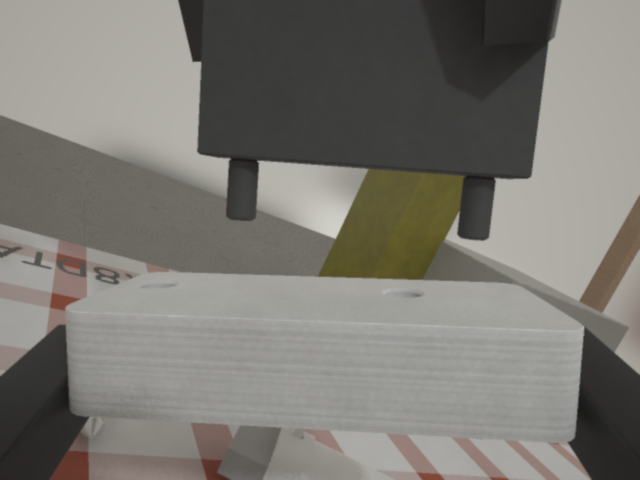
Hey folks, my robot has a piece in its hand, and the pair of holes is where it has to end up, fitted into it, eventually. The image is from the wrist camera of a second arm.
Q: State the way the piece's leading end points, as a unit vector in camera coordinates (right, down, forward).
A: [-0.08, 0.99, 0.12]

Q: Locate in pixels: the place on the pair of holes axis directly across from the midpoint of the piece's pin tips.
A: (278, 231)

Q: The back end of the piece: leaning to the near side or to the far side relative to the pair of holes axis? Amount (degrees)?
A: 0.4° to the near side

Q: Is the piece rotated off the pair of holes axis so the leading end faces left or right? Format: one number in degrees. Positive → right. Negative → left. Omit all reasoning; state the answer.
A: -3.3

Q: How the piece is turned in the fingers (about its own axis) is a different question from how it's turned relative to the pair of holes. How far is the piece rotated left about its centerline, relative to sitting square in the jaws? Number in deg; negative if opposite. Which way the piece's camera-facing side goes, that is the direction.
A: -23.0

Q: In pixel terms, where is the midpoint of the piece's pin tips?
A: (354, 229)

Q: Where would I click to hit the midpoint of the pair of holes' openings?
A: (278, 288)

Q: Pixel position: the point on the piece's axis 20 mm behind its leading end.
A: (363, 124)

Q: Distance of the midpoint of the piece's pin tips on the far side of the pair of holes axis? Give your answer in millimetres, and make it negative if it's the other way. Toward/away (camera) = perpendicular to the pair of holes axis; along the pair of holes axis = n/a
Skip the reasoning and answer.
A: +7.1

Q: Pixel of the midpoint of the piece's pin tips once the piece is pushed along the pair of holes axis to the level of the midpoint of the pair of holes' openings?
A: (353, 281)

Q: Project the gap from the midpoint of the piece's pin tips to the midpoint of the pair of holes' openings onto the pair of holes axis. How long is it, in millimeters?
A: 10.4 mm

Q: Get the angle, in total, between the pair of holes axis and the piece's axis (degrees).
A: 3.3
